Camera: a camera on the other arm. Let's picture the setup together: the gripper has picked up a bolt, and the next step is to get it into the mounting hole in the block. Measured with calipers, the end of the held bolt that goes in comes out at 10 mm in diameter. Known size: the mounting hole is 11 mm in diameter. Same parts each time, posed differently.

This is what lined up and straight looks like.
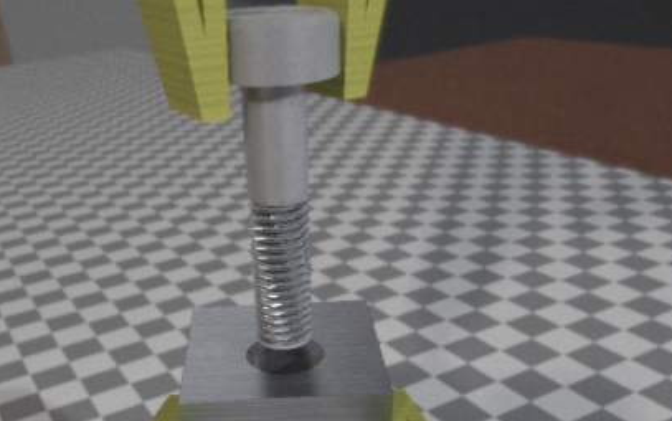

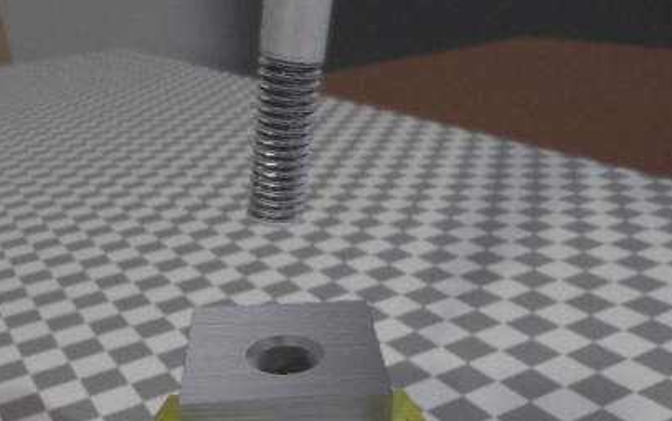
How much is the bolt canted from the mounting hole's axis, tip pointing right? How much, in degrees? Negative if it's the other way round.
-9
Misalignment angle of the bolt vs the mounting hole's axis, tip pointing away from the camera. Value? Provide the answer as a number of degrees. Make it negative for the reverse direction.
2
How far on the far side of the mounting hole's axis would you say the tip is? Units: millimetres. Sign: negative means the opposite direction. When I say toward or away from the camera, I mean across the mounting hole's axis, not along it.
5.8
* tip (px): (273,217)

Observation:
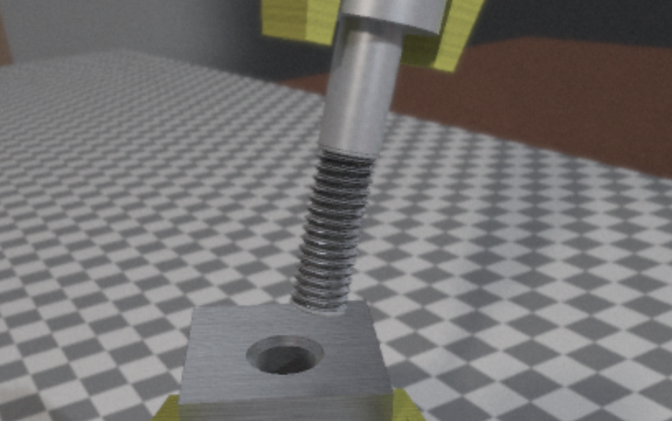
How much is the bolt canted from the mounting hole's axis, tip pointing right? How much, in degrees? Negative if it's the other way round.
-12
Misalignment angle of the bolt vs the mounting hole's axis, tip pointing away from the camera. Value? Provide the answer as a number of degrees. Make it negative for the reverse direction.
-9
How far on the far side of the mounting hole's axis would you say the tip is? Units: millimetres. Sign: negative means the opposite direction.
-2.8
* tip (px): (317,307)

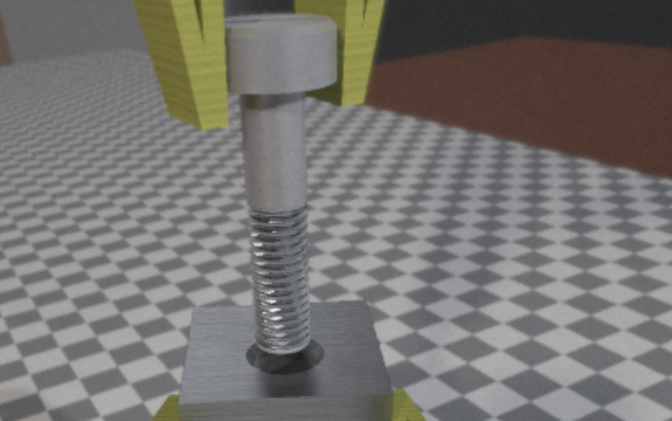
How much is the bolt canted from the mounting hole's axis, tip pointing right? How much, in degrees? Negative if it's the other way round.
0
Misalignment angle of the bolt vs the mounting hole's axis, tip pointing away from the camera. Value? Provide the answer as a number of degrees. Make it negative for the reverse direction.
0
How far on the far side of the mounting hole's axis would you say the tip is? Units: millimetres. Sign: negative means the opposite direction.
0.3
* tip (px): (282,341)

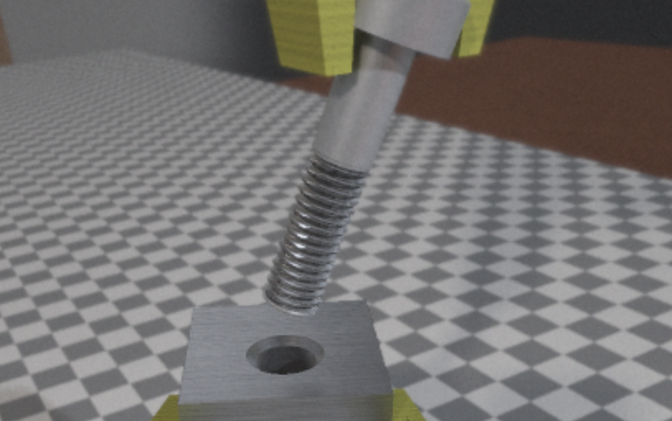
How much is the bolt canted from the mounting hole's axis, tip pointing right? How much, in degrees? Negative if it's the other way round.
-20
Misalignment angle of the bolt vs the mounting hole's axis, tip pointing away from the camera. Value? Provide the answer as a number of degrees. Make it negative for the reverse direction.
0
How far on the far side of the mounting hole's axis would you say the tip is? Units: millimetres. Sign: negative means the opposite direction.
-1.6
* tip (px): (288,303)

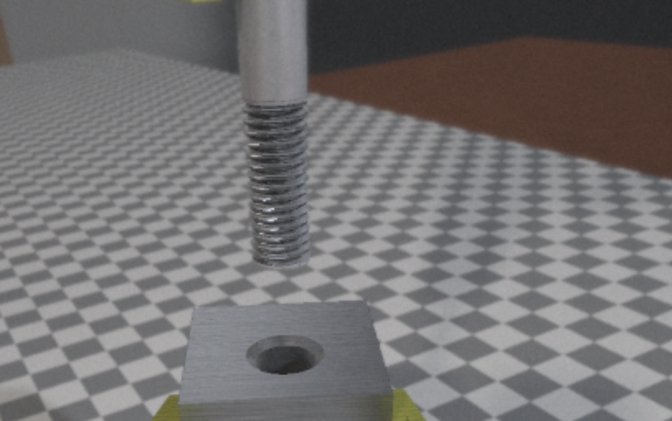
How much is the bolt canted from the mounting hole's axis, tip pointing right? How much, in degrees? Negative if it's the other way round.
0
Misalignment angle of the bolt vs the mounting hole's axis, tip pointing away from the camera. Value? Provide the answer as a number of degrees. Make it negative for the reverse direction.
0
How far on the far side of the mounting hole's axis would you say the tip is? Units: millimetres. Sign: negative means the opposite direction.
0.1
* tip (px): (280,259)
